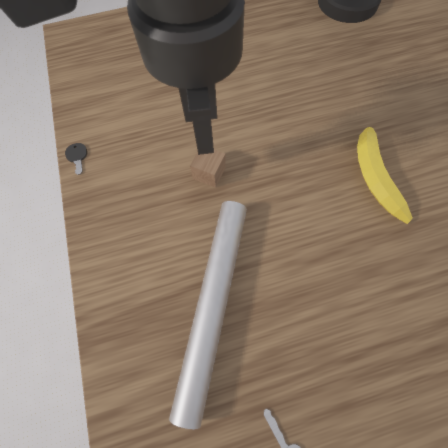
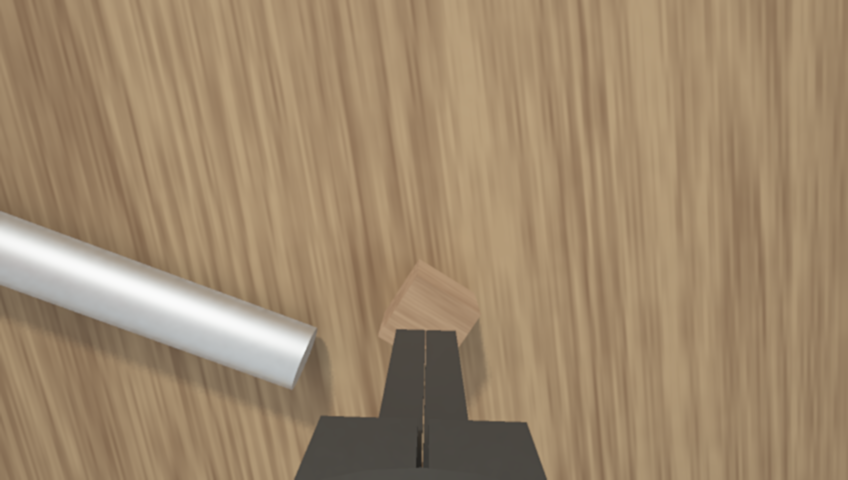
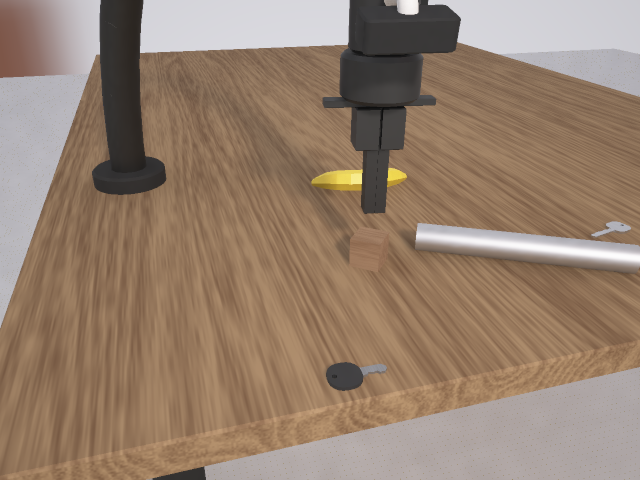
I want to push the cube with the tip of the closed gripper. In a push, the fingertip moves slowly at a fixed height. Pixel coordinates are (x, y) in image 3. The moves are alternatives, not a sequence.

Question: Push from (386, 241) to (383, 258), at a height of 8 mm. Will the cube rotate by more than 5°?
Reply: Yes

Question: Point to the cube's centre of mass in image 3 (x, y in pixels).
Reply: (369, 248)

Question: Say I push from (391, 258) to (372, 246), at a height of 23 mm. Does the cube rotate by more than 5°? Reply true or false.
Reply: true

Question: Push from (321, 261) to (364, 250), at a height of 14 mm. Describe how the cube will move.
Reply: It slides, and turns clockwise by about 10° (seen from above).

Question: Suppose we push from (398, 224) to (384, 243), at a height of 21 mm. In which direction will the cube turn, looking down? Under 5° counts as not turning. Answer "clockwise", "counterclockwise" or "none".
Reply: clockwise

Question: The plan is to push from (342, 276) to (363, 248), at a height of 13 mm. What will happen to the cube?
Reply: It slides, and turns clockwise by about 25° (seen from above).

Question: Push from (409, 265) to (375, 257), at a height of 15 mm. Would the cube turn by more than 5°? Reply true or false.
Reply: true
